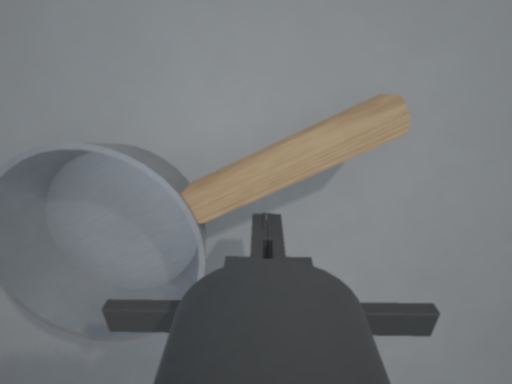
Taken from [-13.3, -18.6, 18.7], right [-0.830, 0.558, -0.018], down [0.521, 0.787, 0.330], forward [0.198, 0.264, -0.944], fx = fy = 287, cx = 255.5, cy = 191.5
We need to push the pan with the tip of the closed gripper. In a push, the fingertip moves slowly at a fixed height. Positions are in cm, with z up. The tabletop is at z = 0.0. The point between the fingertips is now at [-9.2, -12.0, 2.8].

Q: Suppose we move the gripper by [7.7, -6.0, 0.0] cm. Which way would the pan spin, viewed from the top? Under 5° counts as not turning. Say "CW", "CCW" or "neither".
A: CCW

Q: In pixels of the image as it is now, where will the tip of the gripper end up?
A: [106, 215]

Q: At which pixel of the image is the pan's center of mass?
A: [128, 227]

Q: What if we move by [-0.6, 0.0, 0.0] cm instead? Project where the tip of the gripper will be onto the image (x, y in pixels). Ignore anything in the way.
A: [274, 221]

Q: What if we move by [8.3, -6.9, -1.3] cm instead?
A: [101, 201]

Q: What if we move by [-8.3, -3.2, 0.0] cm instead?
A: [364, 101]

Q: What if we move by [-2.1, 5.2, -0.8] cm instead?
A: [334, 264]

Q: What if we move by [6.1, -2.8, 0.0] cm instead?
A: [160, 240]

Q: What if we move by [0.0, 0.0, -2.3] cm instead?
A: [265, 211]
